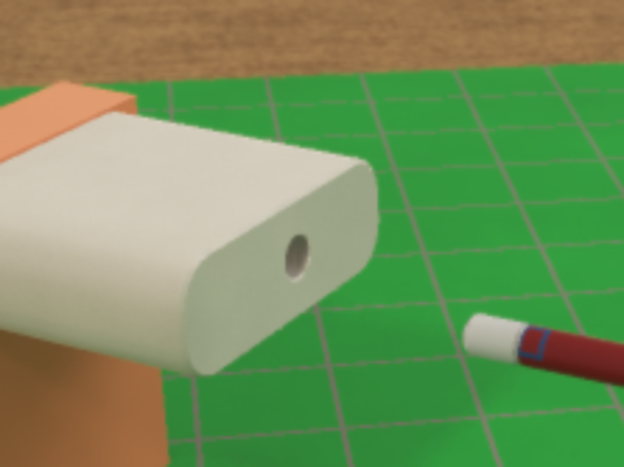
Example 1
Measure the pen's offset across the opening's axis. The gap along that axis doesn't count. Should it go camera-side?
No.
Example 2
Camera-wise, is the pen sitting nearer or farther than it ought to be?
nearer
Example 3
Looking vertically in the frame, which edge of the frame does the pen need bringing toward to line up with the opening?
The top edge
